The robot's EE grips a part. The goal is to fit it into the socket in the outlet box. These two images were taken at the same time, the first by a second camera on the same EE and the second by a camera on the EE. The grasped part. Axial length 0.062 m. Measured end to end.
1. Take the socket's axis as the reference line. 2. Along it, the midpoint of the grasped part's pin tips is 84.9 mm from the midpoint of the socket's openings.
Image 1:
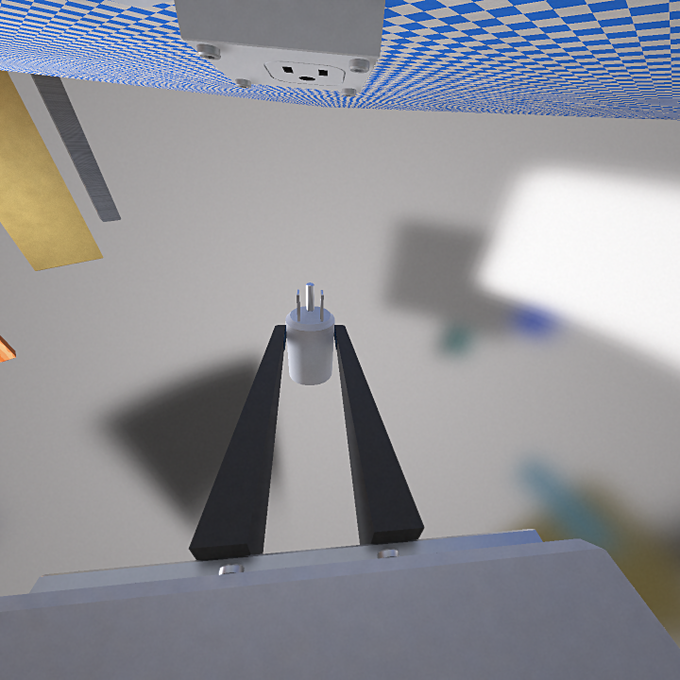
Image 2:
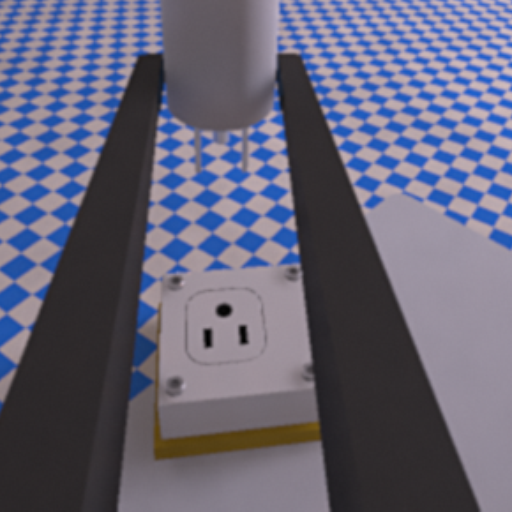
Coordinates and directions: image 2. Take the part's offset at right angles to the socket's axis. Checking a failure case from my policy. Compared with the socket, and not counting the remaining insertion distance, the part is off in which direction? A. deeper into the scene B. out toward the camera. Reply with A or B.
B
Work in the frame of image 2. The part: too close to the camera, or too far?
Too close
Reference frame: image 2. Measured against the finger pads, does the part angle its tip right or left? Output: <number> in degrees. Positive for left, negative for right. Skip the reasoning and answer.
0
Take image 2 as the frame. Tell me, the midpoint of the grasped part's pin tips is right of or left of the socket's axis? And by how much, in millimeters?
left, 1 mm
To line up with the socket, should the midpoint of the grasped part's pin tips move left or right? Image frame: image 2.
right
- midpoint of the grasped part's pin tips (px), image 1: (310, 288)
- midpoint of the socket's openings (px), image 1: (306, 74)
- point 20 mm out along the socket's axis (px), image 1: (307, 140)
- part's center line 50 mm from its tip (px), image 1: (310, 359)
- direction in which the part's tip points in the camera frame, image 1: [0.05, -0.83, -0.56]
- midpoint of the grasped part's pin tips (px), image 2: (221, 153)
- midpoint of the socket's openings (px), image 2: (224, 324)
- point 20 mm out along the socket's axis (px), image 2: (224, 289)
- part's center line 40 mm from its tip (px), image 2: (220, 31)
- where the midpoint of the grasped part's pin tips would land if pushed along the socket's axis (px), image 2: (223, 333)
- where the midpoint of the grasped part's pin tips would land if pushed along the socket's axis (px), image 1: (308, 72)
